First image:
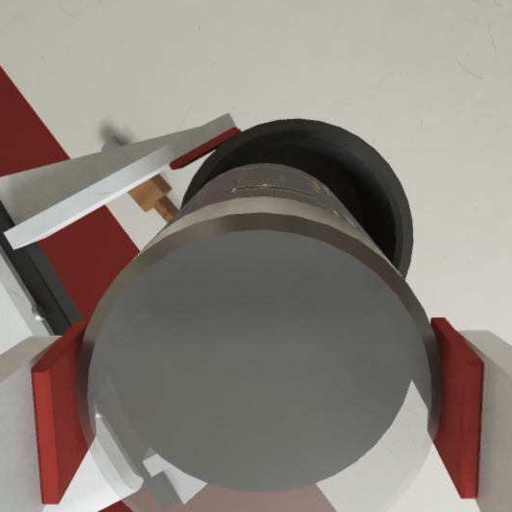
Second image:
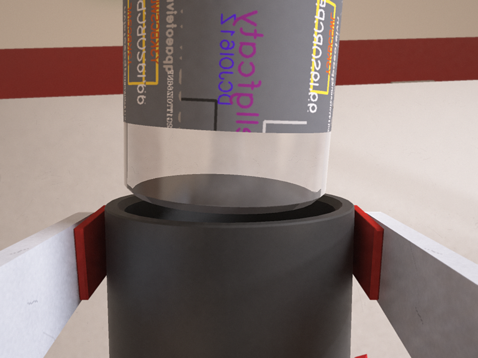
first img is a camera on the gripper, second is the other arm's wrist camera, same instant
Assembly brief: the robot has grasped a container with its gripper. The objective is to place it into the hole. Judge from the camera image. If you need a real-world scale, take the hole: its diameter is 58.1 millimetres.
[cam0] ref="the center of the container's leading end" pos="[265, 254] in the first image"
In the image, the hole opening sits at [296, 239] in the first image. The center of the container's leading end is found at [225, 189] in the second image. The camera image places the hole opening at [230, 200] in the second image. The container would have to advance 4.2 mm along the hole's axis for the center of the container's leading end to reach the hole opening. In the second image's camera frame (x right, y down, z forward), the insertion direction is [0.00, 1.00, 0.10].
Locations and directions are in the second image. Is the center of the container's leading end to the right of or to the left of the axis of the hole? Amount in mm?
Left, 1.3 mm
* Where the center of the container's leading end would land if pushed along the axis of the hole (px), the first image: [264, 252]
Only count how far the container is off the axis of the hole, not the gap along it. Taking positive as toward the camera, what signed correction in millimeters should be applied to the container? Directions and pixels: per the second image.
-9.6 mm
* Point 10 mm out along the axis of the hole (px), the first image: [299, 242]
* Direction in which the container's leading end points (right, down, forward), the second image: [-0.05, 0.98, 0.18]
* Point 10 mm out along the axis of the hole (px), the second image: [230, 165]
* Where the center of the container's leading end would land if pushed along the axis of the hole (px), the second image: [225, 205]
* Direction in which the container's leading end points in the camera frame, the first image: [-0.01, -0.21, 0.98]
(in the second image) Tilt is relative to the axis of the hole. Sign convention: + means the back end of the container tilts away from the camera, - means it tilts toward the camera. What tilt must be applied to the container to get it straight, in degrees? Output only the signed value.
+5
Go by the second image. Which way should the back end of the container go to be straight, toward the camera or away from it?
Away from the camera, by 5°.
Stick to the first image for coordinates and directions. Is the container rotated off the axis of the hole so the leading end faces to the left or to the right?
Right
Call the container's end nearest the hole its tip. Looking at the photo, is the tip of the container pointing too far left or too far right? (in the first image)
It's pointing too far right.
